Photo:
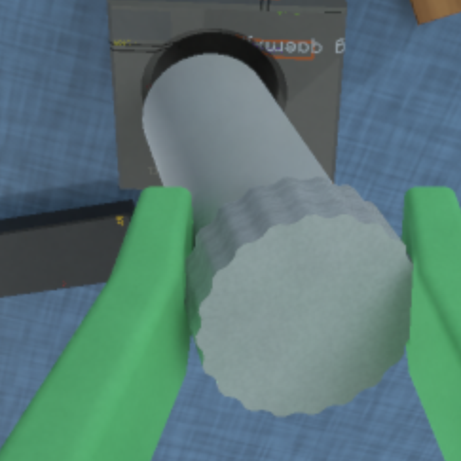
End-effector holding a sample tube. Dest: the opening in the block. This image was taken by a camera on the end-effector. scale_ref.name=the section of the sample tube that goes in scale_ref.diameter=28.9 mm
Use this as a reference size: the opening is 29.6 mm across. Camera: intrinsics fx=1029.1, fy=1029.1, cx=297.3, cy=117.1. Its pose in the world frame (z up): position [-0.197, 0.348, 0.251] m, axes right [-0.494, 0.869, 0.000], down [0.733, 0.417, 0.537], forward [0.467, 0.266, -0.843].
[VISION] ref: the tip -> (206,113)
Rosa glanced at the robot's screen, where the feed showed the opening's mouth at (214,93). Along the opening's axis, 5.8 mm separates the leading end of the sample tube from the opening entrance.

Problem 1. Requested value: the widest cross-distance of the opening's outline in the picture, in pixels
129 px

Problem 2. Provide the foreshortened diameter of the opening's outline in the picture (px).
109 px

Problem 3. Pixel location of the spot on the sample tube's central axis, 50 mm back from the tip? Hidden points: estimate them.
(258,215)

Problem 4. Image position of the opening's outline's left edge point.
(150,84)

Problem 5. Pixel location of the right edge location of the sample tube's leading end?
(261,115)

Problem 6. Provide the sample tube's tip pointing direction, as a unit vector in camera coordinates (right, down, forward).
[-0.27, -0.38, 0.89]

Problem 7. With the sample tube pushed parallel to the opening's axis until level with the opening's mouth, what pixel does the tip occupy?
(207,99)

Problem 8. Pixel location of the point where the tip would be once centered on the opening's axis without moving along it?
(212,106)

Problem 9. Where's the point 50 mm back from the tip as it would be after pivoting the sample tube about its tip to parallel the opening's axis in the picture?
(185,257)

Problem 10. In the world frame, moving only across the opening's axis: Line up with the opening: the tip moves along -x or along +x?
-x

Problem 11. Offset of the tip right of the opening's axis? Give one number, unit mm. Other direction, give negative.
-1

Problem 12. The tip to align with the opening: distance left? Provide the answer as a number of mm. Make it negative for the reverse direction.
-1

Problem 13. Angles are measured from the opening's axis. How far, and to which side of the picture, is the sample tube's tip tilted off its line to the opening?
14° to the left

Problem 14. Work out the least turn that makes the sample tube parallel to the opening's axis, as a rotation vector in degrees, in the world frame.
[9, 16, 0]

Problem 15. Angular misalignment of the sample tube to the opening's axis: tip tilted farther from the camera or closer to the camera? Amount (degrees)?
farther, 12°

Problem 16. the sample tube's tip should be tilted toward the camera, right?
yes

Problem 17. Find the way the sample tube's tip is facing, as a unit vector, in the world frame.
[0.27, -0.16, -0.95]

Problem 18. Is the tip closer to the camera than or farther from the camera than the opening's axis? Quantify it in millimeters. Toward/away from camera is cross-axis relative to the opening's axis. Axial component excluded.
farther, 2 mm
